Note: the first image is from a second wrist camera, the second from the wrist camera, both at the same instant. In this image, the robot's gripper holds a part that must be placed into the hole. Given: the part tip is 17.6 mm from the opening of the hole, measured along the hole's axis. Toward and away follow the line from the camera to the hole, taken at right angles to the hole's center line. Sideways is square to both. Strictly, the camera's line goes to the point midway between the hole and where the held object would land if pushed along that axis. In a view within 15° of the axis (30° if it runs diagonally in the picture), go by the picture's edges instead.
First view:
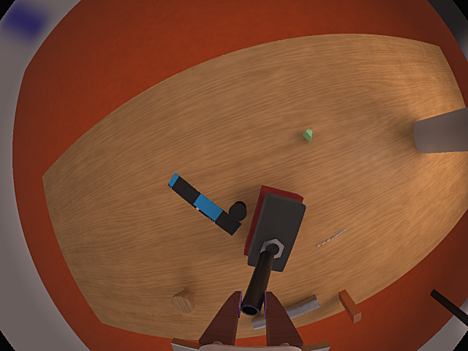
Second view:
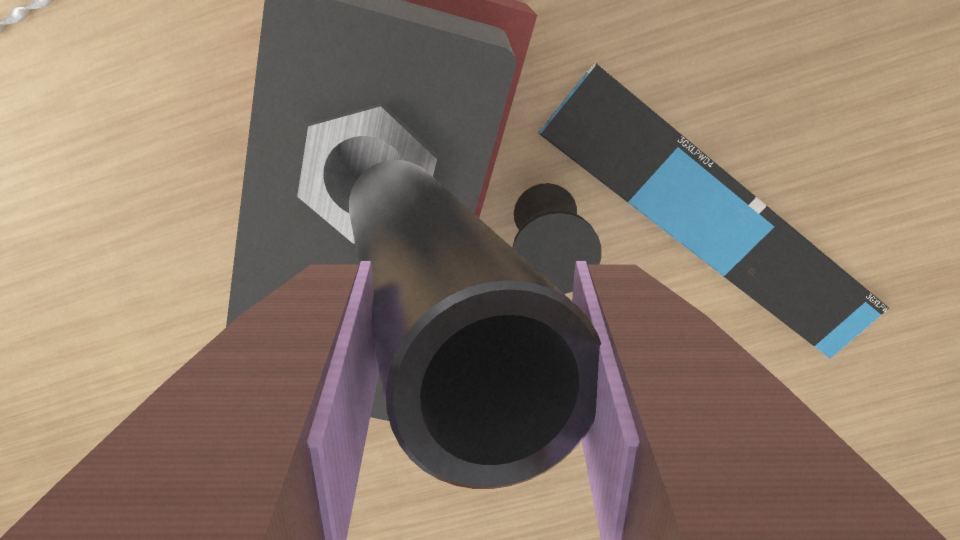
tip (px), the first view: (266, 256)
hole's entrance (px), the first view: (272, 249)
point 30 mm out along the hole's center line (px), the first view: (274, 261)
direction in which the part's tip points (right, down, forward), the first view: [0.32, -0.20, 0.93]
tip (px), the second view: (396, 206)
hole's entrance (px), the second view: (366, 178)
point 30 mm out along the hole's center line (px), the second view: (340, 233)
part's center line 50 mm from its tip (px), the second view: (440, 284)
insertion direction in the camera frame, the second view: [-0.01, -0.44, 0.90]
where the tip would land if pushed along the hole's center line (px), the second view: (404, 177)
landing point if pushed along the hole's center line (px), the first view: (265, 249)

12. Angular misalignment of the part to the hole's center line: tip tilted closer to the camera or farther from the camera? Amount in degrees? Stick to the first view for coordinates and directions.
closer, 7 degrees

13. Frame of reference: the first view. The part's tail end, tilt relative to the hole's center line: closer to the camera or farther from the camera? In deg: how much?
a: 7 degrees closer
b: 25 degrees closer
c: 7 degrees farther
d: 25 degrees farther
c

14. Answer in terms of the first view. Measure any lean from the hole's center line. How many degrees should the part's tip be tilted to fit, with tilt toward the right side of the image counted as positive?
-14°

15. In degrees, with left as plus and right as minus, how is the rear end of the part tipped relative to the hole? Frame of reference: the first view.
+14°

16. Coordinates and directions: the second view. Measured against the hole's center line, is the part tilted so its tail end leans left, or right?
right

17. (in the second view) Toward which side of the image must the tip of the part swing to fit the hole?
Right

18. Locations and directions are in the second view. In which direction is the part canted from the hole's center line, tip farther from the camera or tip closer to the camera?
farther
